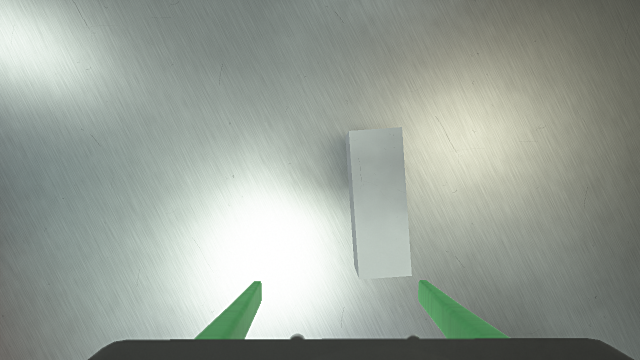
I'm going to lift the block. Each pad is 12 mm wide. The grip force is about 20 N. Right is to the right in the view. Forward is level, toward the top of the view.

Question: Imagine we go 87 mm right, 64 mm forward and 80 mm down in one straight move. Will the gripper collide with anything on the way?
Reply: No.
